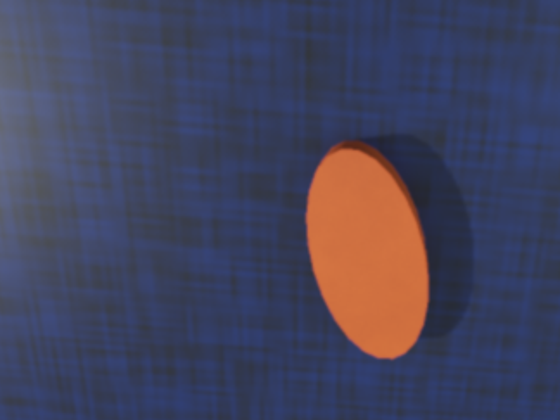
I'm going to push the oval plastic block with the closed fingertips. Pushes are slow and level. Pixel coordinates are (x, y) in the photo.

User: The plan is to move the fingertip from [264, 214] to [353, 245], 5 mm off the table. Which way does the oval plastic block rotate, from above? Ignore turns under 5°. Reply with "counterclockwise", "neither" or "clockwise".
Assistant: neither
